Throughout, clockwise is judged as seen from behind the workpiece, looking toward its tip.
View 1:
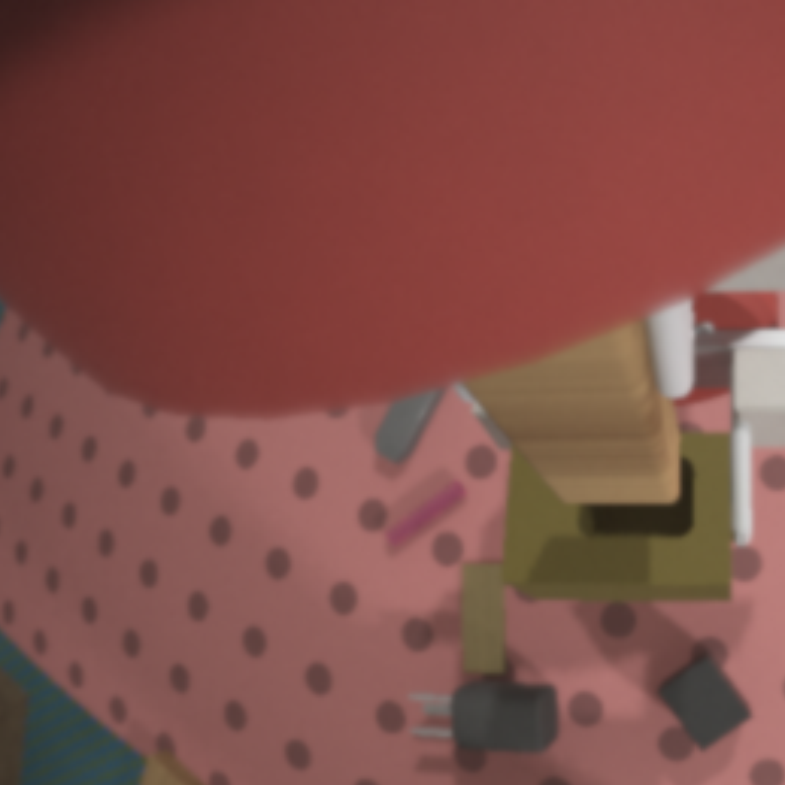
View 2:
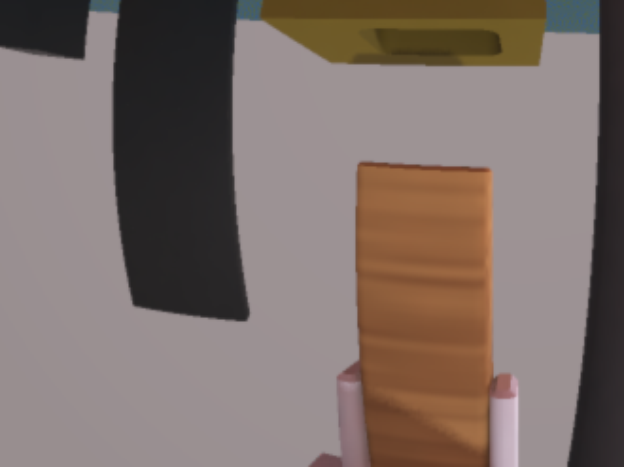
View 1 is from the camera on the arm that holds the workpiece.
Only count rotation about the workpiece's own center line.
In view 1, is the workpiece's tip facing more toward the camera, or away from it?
away
